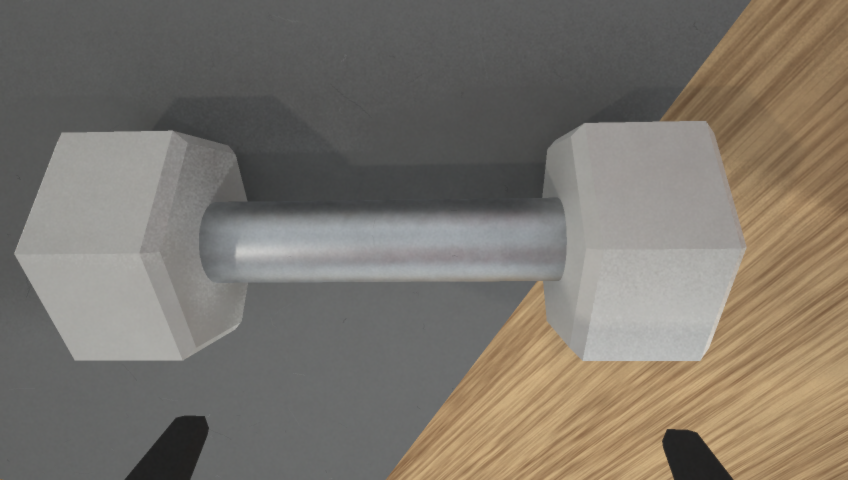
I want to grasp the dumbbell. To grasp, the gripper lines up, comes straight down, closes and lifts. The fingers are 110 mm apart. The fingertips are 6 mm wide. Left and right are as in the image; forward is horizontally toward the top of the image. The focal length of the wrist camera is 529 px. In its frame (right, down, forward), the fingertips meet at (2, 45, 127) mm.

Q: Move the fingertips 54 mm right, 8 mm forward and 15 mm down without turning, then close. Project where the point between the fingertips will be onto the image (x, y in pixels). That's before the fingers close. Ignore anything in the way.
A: (647, 366)

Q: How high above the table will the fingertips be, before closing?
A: 64 mm

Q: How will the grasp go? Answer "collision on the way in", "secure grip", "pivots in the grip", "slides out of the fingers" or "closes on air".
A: closes on air

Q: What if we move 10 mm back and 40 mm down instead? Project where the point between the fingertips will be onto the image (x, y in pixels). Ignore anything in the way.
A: (435, 338)

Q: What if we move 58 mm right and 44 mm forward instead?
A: (740, 291)

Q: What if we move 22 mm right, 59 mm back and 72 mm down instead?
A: (488, 372)
